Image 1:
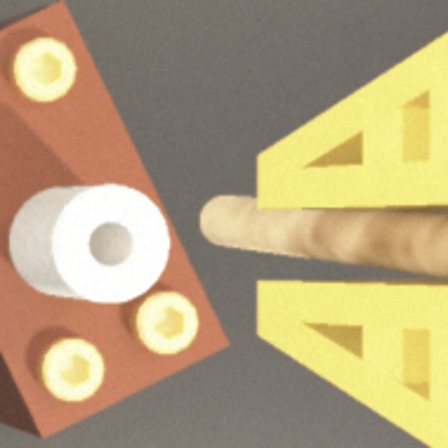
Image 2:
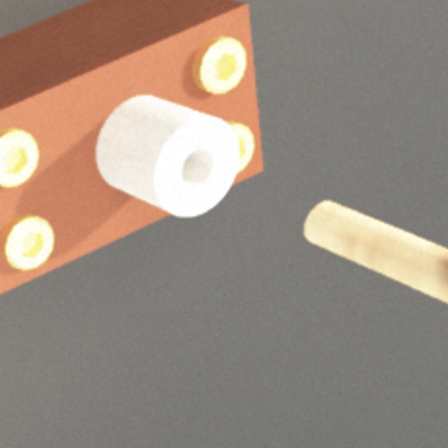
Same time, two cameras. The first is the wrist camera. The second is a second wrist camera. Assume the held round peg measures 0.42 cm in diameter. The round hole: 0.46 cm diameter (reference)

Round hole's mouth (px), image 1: [112, 243]
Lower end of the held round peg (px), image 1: [224, 220]
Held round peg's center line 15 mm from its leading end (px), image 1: [323, 231]
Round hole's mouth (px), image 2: [199, 168]
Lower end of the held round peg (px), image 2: [321, 222]
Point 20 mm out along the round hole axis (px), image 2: [331, 221]
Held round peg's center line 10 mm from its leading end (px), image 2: [404, 257]
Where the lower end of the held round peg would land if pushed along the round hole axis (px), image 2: [182, 166]
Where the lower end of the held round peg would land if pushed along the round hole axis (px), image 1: [113, 219]

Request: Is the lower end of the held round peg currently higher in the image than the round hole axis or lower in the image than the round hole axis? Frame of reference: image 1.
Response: Higher

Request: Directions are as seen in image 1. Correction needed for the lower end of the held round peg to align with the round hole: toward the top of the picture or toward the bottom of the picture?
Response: Down

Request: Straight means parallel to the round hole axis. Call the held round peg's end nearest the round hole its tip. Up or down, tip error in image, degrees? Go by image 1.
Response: Up 3°

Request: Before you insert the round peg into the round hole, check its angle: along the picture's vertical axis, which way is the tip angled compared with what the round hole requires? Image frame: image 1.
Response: Up

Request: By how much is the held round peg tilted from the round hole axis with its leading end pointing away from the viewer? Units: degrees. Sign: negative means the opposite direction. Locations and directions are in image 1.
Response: 1
